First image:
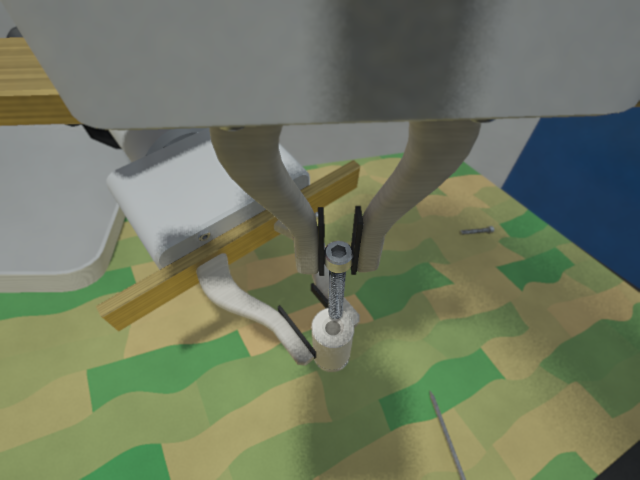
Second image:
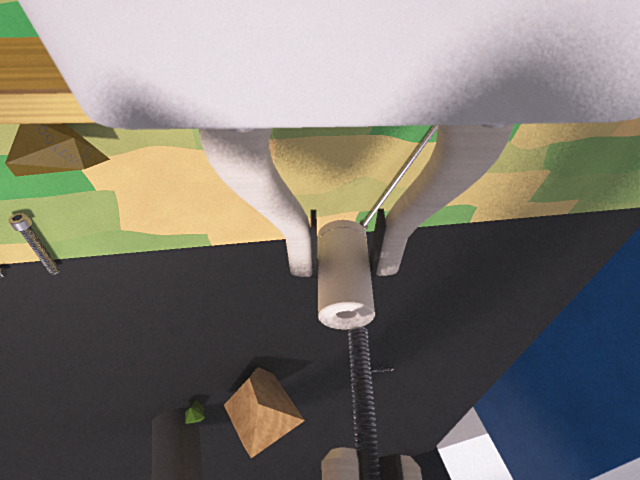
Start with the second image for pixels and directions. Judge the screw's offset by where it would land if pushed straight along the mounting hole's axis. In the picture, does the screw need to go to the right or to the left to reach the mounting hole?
It needs to go to the left.
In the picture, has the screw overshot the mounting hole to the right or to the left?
It has overshot to the right.
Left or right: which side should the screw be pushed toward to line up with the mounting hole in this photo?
left
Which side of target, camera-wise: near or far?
Near.
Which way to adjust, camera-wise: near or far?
Far.
